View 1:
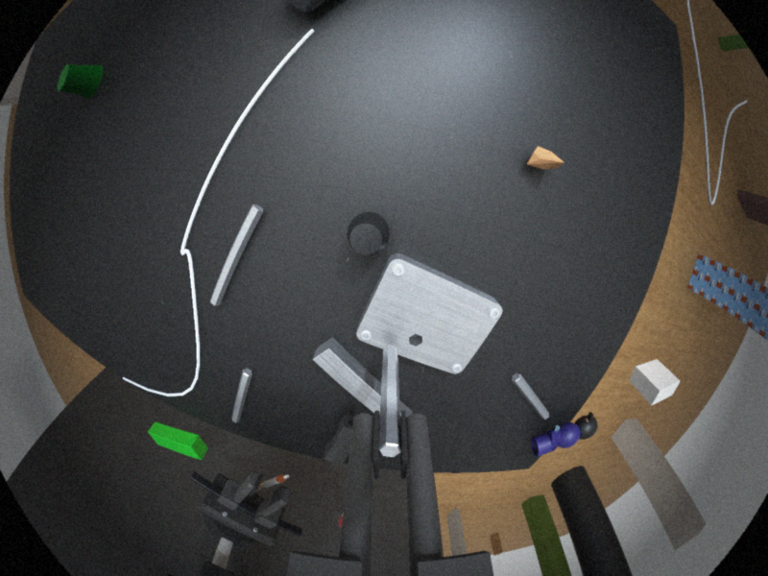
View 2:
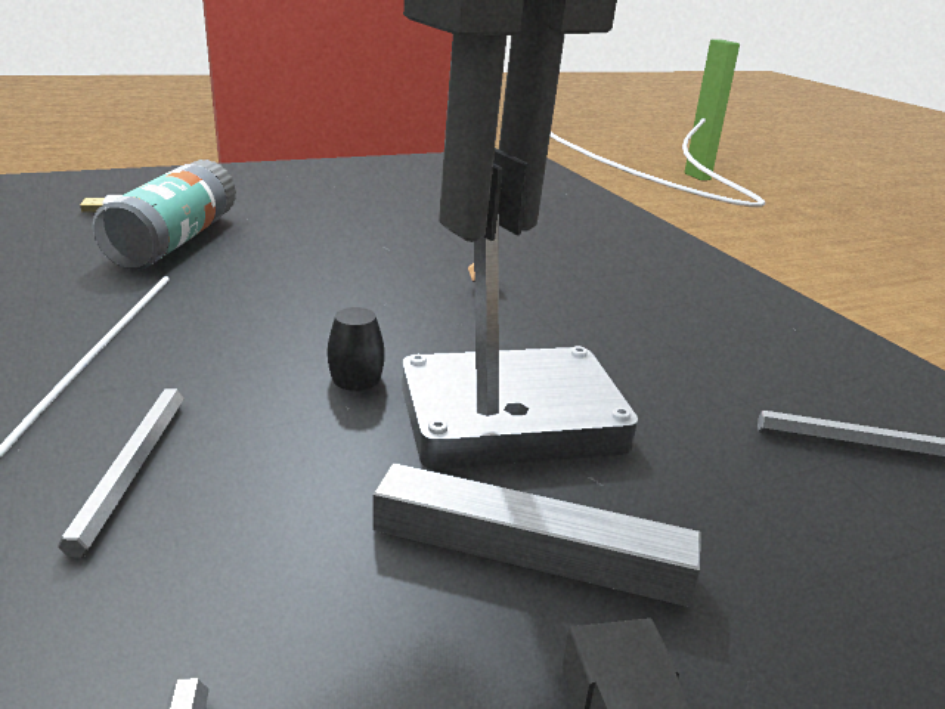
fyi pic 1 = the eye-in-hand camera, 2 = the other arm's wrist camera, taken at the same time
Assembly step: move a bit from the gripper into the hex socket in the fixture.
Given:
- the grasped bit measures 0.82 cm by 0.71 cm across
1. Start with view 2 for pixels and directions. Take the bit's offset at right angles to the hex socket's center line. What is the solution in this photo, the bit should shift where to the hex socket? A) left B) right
B
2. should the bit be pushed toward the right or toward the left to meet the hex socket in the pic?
toward the right
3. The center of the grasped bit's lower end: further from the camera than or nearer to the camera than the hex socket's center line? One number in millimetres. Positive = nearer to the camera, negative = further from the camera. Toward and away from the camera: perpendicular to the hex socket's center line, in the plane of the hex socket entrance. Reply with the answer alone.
12.2
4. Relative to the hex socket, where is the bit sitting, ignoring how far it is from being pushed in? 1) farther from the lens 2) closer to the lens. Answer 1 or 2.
2
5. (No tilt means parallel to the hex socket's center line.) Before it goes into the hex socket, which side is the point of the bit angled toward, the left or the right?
It's angled toward the right.
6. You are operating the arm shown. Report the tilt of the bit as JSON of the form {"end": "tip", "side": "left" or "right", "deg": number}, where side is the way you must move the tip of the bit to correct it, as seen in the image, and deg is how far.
{"end": "tip", "side": "left", "deg": 5}
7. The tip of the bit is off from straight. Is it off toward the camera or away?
toward
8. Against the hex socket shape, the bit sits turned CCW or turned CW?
CCW
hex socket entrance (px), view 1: x=415, y=340
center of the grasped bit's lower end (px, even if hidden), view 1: x=390, y=350
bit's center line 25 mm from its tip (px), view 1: x=390, y=373
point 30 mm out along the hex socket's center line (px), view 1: x=420, y=372
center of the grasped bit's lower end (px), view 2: x=488, y=411
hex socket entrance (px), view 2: x=516, y=409
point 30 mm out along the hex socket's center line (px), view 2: x=524, y=329
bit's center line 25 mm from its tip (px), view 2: x=487, y=339
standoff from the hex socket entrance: 5.8 mm
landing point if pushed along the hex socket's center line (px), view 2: x=486, y=426
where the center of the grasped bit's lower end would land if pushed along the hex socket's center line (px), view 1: x=390, y=344
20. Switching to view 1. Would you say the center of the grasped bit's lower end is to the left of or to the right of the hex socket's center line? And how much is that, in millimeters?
15.2 mm left
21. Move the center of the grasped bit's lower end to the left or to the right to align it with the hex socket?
right
